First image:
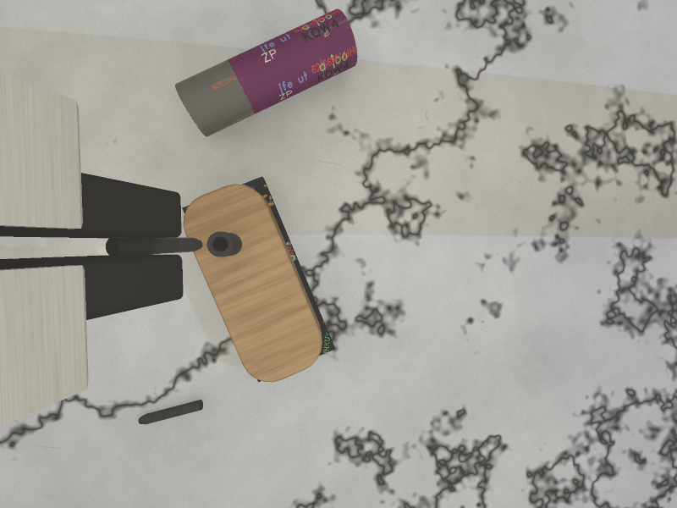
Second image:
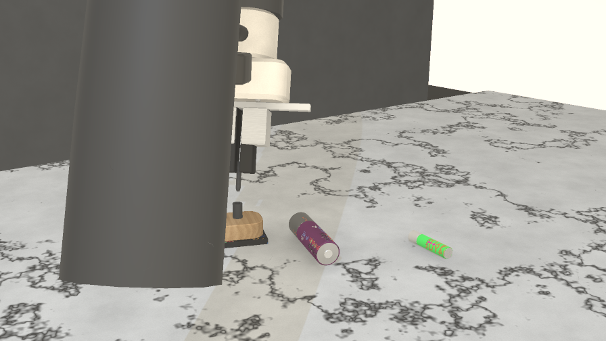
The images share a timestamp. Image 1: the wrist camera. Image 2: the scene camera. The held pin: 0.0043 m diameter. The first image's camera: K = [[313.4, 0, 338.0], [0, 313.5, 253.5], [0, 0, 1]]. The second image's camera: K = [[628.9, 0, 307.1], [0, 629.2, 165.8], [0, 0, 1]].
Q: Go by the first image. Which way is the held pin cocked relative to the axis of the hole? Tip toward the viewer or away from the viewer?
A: Toward
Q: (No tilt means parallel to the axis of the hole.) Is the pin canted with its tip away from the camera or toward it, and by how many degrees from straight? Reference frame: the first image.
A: Tip toward the camera, 24°
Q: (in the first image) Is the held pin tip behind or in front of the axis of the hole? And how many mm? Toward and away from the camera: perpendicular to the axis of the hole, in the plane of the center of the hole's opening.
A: Behind, 3.4 mm
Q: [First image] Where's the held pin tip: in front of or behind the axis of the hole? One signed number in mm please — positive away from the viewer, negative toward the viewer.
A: 3.4
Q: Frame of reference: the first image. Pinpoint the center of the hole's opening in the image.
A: (220, 244)
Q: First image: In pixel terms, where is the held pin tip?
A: (199, 244)
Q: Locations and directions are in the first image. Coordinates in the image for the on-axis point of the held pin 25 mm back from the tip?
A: (118, 246)
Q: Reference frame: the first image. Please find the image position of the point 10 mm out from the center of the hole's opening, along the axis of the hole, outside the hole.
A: (210, 244)
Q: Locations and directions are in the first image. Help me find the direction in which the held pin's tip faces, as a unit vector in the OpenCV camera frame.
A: [0.33, -0.05, 0.94]
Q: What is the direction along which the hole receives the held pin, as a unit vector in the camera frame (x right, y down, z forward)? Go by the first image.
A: [-0.08, -0.03, 1.00]
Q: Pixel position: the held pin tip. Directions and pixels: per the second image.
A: (238, 191)
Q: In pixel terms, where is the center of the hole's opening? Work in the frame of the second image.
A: (237, 203)
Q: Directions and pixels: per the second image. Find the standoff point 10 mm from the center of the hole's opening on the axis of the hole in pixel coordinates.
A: (237, 192)
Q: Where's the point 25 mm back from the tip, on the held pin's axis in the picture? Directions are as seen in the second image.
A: (239, 163)
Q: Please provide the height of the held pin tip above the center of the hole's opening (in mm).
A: 10.0 mm
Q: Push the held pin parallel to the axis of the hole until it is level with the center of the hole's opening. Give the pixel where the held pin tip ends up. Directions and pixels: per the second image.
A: (238, 201)
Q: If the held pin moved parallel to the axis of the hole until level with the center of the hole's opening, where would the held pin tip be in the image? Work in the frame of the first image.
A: (209, 244)
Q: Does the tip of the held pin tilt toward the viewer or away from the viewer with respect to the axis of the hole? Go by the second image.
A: Toward
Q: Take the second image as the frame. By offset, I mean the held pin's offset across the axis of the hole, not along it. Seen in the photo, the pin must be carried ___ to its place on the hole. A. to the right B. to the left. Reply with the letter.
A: B
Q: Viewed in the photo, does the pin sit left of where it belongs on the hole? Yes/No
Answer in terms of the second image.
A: No
